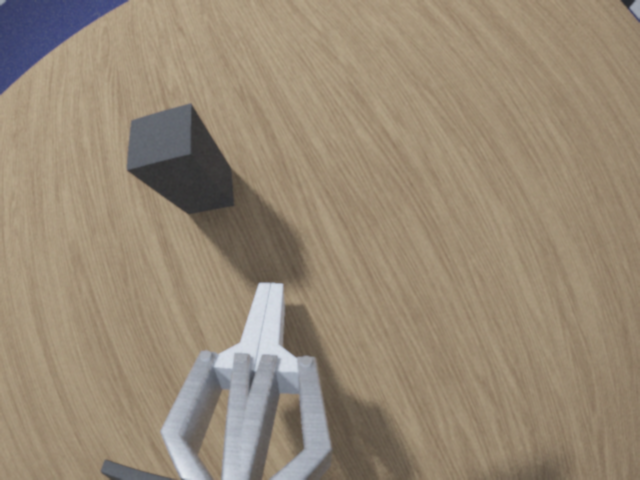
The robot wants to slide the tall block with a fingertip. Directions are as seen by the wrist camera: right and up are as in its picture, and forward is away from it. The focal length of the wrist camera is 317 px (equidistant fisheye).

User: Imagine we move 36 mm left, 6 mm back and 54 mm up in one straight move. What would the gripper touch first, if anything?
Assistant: The tall block

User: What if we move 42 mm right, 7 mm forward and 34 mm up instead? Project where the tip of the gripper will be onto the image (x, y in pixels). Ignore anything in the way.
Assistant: [349, 231]
